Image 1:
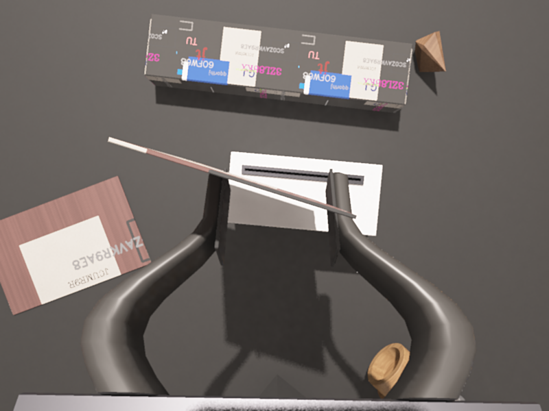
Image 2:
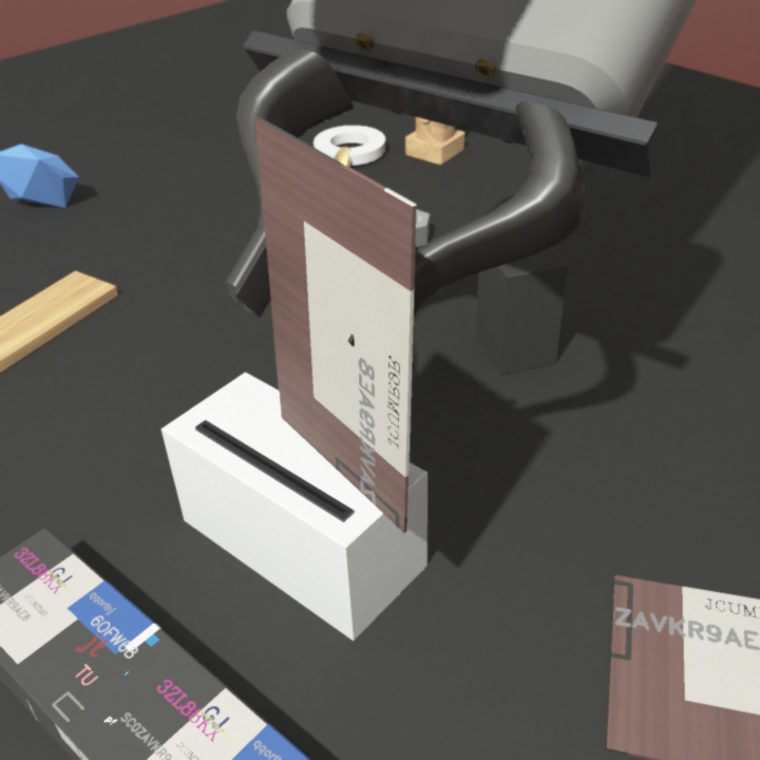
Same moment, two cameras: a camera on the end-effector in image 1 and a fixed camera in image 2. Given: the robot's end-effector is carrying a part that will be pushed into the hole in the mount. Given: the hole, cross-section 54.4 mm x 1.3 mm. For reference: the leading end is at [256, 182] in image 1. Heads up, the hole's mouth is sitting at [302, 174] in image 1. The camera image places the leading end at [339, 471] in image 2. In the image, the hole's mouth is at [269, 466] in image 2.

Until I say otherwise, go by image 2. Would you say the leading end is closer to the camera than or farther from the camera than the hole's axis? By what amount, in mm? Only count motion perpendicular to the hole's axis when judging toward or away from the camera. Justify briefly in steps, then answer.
Leading end at [339, 471], hole at [269, 466]
Gap along the axis ≈ 6.2 mm
Pushed straight in, it lands at [340, 488]
Its miss has a component of 30.8 px closer to the camera
Scale that way ≈ 2.64 px/mm
Offset = 30.8 / 2.64 = 11.7 mm
Answer: Closer, 11.7 mm
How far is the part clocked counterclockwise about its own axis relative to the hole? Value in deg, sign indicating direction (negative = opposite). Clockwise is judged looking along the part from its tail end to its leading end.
-12
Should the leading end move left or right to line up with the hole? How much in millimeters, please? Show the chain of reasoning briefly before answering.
Leading end at [339, 471], hole at [269, 466]
Gap along the axis ≈ 6.2 mm
Pushed straight in, it lands at [340, 488]
Its miss has a component of 67.9 px right
Scale that way ≈ 3.76 px/mm
Offset = 67.9 / 3.76 = 18.1 mm
Answer: Left, 18.1 mm
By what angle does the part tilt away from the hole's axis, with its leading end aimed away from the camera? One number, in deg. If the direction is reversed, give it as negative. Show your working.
If it were straight, the part would be seen about 45° from end-on
It's seen about 46° from end-on
Its tail end leans 46 - 45 = 1° farther from the camera, so its leading end points closer to the camera
Answer: -1
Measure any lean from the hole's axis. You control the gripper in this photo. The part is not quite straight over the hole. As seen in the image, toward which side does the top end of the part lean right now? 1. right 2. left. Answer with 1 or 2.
1
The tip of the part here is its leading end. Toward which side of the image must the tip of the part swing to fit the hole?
Right
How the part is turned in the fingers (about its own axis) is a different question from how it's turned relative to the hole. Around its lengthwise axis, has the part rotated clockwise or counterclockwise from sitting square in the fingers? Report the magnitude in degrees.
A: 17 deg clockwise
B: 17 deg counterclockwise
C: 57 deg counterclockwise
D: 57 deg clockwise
A
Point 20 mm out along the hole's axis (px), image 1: [307, 171]
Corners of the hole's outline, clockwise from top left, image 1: [246, 168], [359, 178], [358, 180], [246, 170]
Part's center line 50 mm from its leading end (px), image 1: [247, 180]
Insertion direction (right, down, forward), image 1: [0.00, -0.02, 1.00]
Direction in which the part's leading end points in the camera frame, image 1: [0.02, -0.05, 1.00]
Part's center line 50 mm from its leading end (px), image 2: [333, 308]
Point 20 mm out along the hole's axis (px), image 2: [261, 410]
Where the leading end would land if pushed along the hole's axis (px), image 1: [257, 182]
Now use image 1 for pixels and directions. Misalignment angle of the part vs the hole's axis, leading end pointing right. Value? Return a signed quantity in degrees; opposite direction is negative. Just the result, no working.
1
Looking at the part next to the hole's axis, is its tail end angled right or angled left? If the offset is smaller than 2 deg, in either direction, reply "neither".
neither
